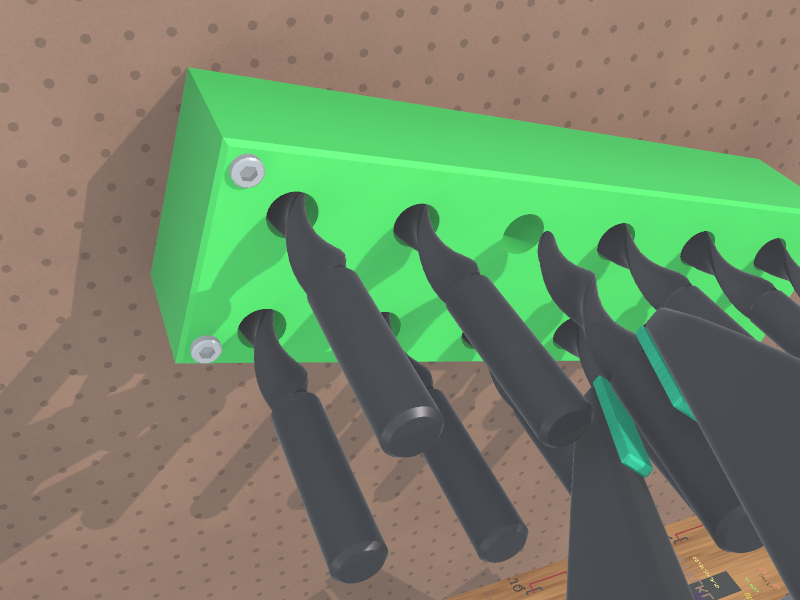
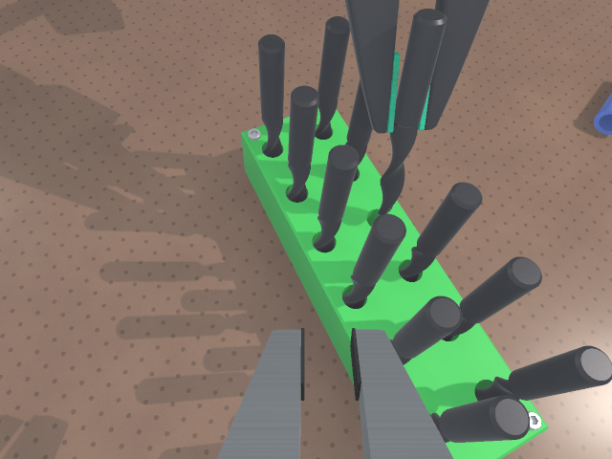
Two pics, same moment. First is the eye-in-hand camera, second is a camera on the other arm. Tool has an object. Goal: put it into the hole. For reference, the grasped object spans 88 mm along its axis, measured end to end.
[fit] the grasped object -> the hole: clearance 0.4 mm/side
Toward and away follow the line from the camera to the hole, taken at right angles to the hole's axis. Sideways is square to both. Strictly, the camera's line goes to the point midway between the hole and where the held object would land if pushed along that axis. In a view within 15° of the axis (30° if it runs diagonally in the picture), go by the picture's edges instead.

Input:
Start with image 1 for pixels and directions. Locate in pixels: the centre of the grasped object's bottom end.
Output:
(547, 250)

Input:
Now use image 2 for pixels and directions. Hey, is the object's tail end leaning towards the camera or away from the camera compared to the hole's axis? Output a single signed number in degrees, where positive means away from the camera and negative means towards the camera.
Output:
11

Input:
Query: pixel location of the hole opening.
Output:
(378, 219)

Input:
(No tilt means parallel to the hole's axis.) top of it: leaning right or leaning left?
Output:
left

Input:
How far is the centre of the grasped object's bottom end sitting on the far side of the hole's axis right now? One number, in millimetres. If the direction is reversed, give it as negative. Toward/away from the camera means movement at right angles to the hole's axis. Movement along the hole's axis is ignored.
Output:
0.9

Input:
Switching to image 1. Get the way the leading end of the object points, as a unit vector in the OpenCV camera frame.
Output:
[-0.19, -0.50, 0.84]

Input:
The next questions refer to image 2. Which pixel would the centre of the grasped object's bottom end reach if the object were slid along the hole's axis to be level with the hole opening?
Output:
(381, 218)

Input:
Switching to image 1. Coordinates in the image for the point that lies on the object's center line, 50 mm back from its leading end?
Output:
(639, 377)

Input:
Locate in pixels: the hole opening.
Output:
(523, 234)

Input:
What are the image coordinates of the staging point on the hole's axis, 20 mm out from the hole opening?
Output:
(566, 281)

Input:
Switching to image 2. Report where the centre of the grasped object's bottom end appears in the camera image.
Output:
(385, 208)

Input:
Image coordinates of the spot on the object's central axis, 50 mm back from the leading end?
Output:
(406, 117)

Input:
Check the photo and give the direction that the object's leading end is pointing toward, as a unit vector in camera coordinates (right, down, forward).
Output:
[-0.02, 0.65, 0.76]

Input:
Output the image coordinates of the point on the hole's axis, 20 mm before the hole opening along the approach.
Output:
(387, 197)

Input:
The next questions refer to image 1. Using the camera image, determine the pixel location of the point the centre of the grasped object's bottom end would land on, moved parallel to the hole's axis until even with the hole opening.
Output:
(527, 229)

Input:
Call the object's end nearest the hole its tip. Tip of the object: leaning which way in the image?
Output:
Right
